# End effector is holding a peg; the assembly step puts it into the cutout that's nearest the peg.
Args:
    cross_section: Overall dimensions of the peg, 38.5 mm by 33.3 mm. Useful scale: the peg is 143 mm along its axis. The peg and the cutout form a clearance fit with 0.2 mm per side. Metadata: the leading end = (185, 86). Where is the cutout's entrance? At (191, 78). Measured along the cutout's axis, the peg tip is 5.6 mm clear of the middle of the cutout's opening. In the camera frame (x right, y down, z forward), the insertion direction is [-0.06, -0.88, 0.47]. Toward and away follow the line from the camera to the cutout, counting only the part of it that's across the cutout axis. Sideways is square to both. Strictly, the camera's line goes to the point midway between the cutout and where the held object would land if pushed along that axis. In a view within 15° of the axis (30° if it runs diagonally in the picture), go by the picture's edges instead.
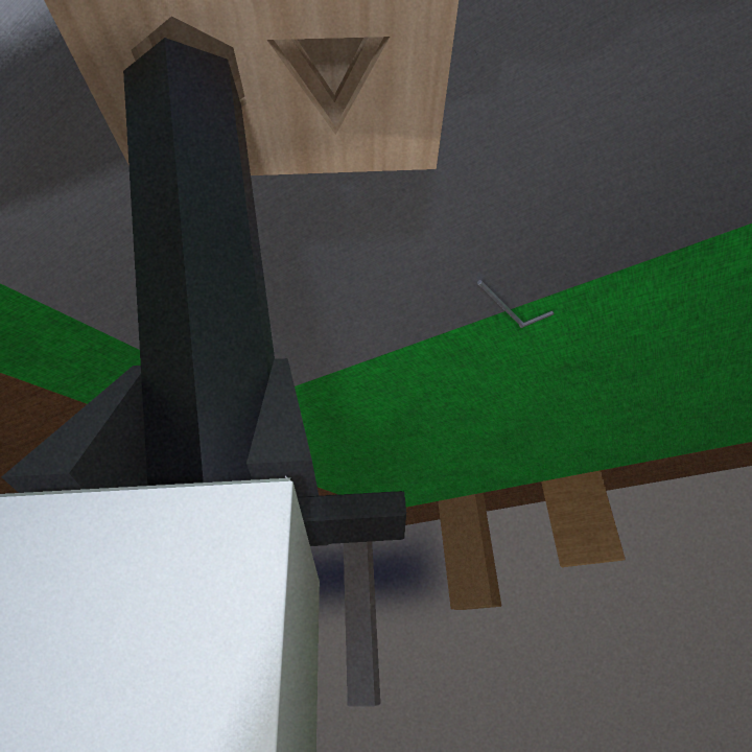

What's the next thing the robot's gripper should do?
Tilt the peg's tail end 12.4° left and 8.6° to the near side, pivoting on its leading end. Shift the peg 1 mm right. Then slide it straight in.
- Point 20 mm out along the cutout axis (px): (184, 114)
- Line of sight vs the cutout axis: 33.1°
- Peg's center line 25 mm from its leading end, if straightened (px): (176, 133)
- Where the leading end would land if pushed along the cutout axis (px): (187, 77)
